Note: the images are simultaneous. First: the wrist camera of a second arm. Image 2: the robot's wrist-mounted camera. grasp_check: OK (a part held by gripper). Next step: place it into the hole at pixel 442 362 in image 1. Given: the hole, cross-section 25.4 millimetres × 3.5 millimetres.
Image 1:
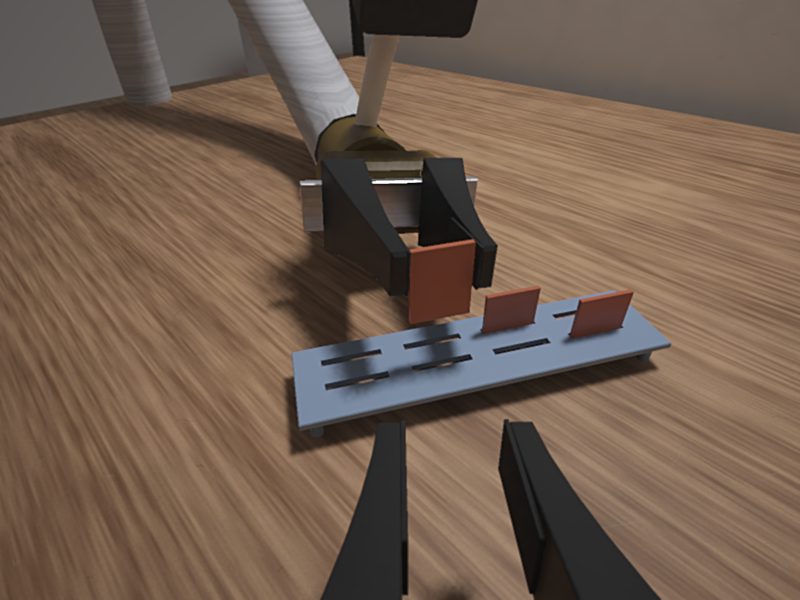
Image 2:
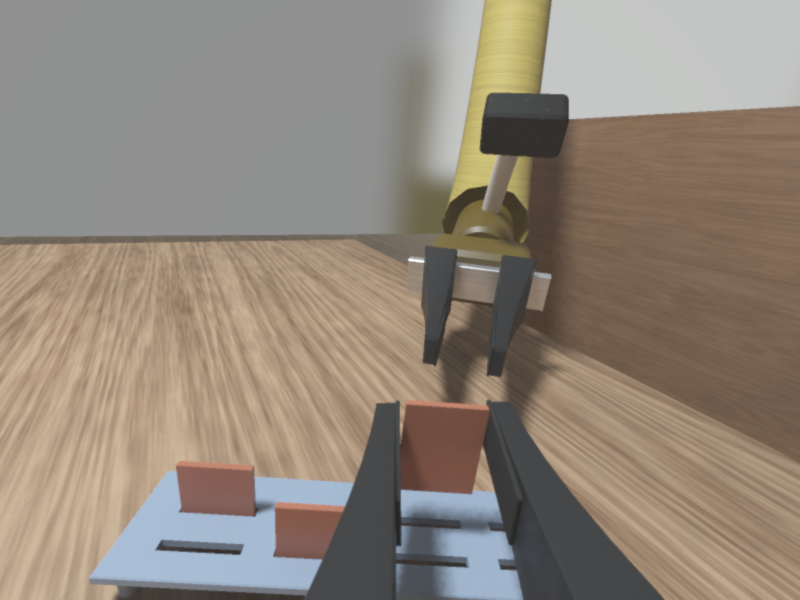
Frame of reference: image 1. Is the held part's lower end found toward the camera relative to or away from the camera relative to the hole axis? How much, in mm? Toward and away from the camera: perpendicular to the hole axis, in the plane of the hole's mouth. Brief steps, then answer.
Image 1: leading end at [439, 317], hole at [442, 362]
Image 2: leading end at [433, 489], hole at [425, 522]
Let g be the gap along the axis, d the offset away from image 1's camera, and s the offset to the right in image 1
s ≈ -1.8 mm
In image 1 it looks 17.4 mm out along the axis: 0.7 g + 0.71 d = 17.4
In image 2 it looks 9.4 mm out along the axis: 0.65 g - 0.75 d + 0.11 s = 9.4
Solving: g = 20.1 mm, d = 4.7 mm
Final answer: Away, 4.7 mm

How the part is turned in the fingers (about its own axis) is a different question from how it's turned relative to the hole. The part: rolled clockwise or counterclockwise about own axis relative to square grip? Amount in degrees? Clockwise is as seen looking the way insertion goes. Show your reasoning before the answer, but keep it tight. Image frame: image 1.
Across its leading end, its midline runs from [409, 322] to [468, 311]
Square in the fingers, that would run from [409, 322] to [468, 311]
So it's rolled about 0°
Final answer: 0 degrees

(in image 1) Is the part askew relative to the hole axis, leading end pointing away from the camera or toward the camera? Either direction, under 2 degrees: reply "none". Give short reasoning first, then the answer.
Leading end at [439, 317]
30 mm back along its center line: [441, 250]
If it were straight, that would be at [442, 251]
The difference has a component of 0.3 px away from the camera
At about 1.52 px/mm, that's 0.3 / 1.52 = 0.2 mm
Its top leans asin(0.2 / 30) = 0° that way
Final answer: none

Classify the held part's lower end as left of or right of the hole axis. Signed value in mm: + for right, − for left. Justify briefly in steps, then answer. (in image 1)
Leading end at [439, 317], hole at [442, 362]
Gap along the axis ≈ 20.1 mm
Pushed straight in, it lands at [438, 354]
Its miss has a component of 4.4 px left
Scale that way ≈ 2.44 px/mm
Offset = 4.4 / 2.44 = 1.8 mm
Final answer: -1.8
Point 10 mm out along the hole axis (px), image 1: [443, 344]
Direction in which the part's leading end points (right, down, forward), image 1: [0.03, 0.79, 0.61]
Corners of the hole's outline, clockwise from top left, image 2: [388, 515], [460, 520], [462, 529], [388, 524]
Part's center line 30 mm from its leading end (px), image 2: [446, 410]
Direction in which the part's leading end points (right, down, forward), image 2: [-0.09, 0.94, 0.34]
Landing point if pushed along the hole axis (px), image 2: [426, 536]
